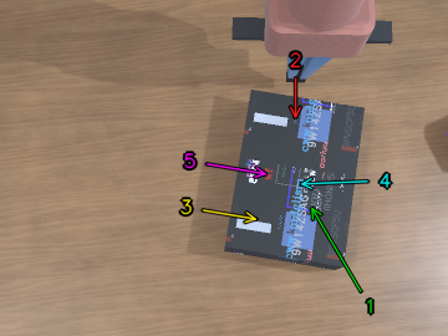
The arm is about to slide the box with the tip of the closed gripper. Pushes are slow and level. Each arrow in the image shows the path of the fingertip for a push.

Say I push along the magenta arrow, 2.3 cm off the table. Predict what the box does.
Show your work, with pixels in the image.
The push goes from [206, 163] to [265, 173].
In the image, it goes mostly right.
The center of mass is at [293, 180].
The push's line passes through the center of mass.
Pushing right, through the center of mass, slides it with almost no turn.
Answer: It slides along with almost no turn.
